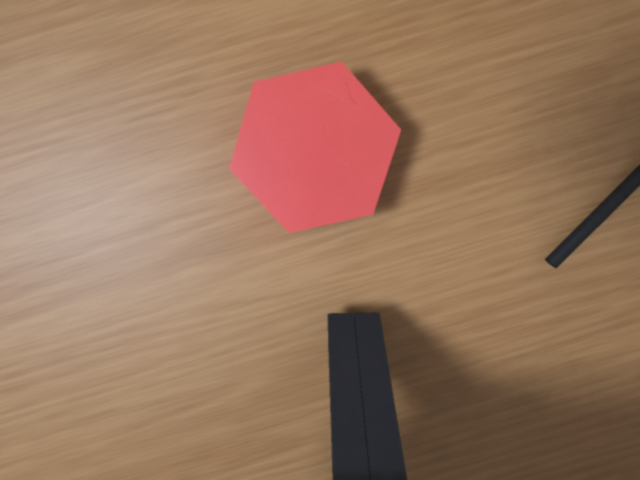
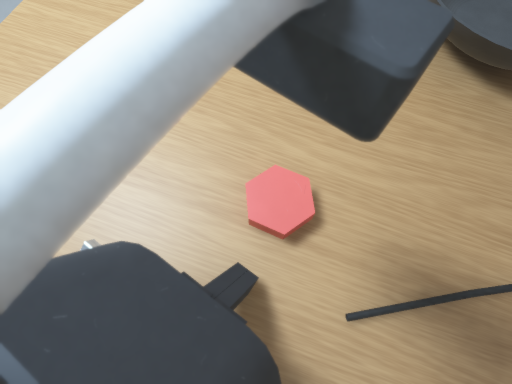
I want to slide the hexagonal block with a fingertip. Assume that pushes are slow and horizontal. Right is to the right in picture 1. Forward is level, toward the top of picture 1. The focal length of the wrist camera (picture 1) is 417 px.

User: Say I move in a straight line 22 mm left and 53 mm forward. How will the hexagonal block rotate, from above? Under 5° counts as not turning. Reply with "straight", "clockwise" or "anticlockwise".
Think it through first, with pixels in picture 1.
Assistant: The push goes from [352, 323] to [284, 163].
In picture 1, it goes mostly up.
The center of mass is at [314, 151].
The push's line passes left of the center of mass.
Pushing up, left of the center of mass, turns it clockwise.
Answer: clockwise
